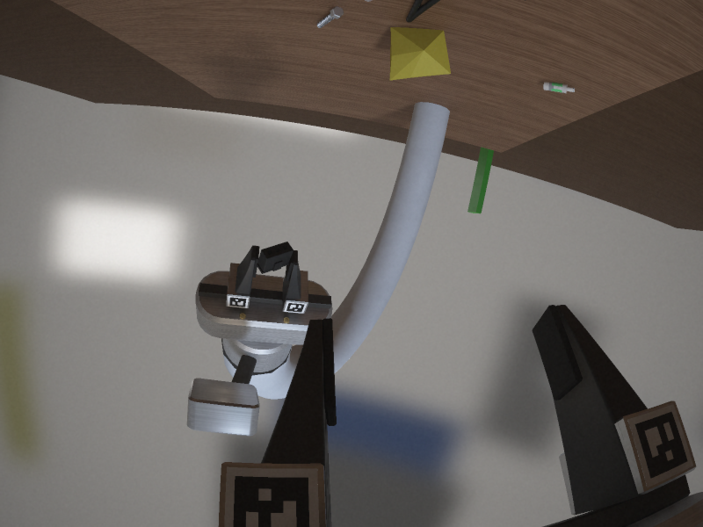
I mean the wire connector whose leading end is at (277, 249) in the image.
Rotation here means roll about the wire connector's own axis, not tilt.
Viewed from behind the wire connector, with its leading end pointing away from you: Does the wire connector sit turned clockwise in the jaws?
yes
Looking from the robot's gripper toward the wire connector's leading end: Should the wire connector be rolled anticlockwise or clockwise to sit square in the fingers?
anticlockwise
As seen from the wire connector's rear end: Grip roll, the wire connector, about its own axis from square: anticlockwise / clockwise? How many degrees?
31.9 degrees clockwise
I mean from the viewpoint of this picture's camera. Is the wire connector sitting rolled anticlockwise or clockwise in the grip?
anticlockwise
